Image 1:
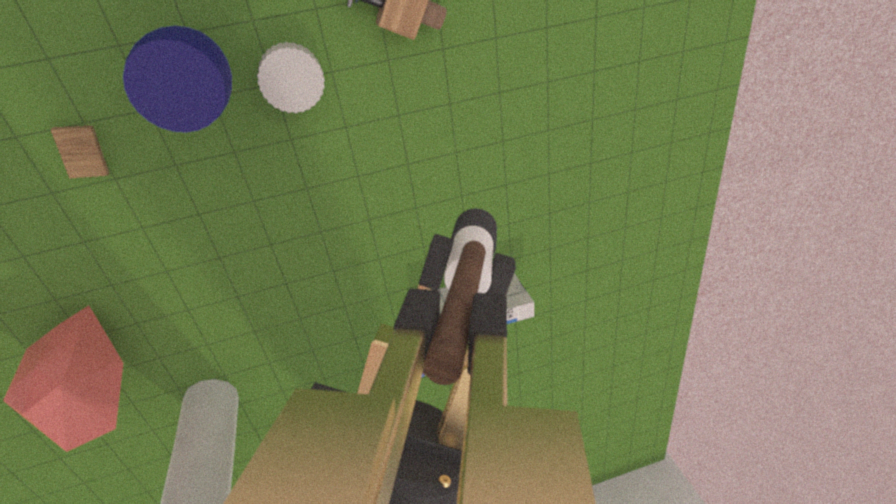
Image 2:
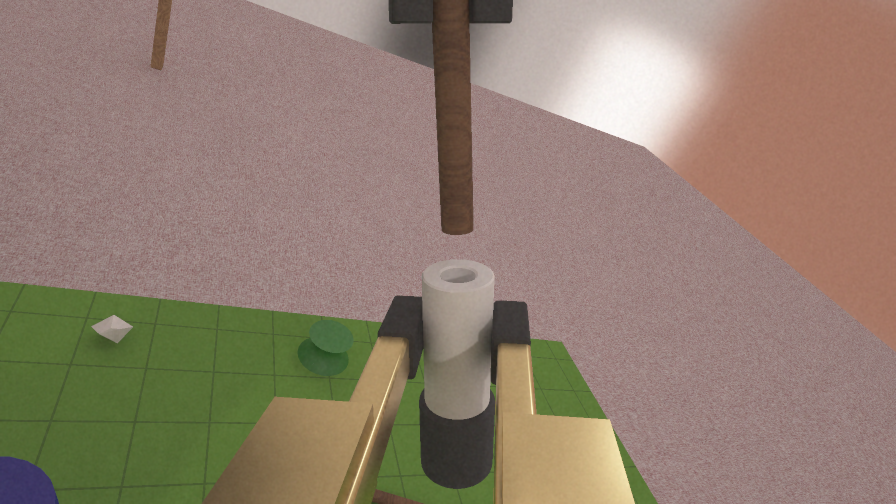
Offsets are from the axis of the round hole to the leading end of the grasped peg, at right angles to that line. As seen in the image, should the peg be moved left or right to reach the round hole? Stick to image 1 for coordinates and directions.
Left

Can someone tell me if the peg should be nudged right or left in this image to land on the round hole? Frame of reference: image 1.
It should be nudged left.

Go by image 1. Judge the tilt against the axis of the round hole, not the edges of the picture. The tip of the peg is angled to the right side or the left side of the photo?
It is angled to the right side.

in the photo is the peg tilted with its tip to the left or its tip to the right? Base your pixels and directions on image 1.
right

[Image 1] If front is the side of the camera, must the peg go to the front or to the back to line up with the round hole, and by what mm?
To the back, 13 mm.
